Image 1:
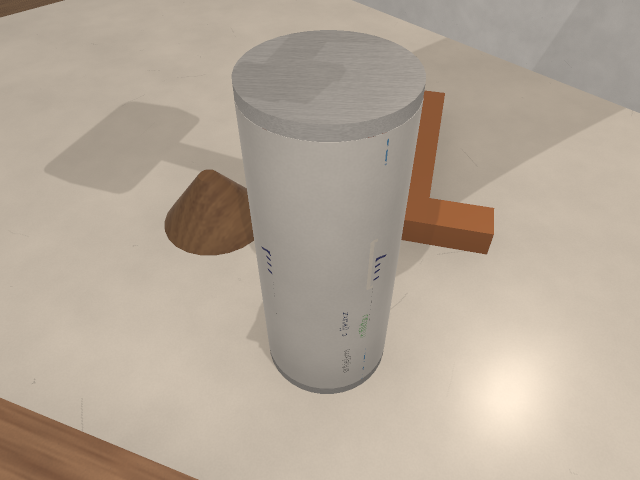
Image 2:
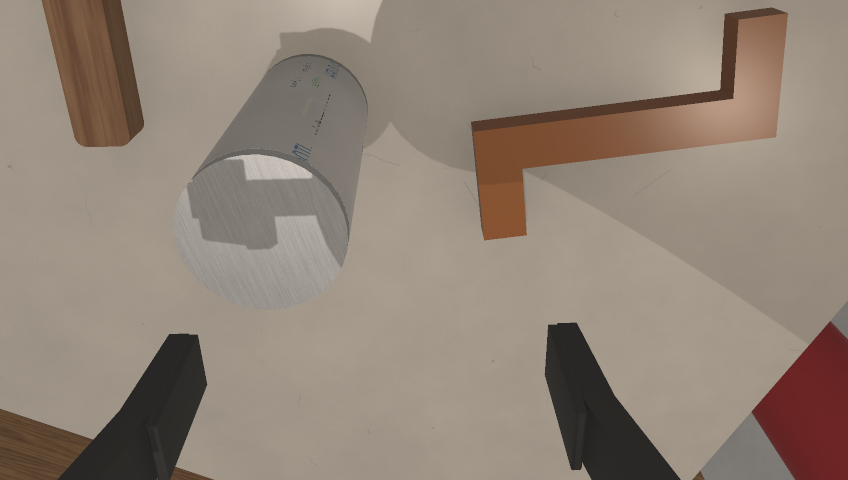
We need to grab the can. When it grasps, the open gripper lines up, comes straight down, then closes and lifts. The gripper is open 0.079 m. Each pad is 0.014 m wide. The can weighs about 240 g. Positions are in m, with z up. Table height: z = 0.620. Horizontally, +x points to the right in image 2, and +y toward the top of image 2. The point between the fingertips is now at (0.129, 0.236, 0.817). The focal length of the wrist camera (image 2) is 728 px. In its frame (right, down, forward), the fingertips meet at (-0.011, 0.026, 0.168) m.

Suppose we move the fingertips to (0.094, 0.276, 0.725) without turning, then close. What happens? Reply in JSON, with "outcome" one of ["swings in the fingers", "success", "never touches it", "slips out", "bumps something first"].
{"outcome": "never touches it"}

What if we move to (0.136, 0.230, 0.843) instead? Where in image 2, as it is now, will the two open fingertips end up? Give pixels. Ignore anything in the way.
(213, 458) and (603, 447)

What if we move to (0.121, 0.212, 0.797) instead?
(206, 391) and (499, 382)

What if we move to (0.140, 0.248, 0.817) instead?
(245, 314) and (599, 304)

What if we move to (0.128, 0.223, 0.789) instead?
(234, 337) and (524, 329)

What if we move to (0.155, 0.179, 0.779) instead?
(342, 437) and (594, 430)

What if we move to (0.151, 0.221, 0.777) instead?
(322, 320) and (595, 312)

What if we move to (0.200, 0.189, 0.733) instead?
(474, 325) and (690, 319)
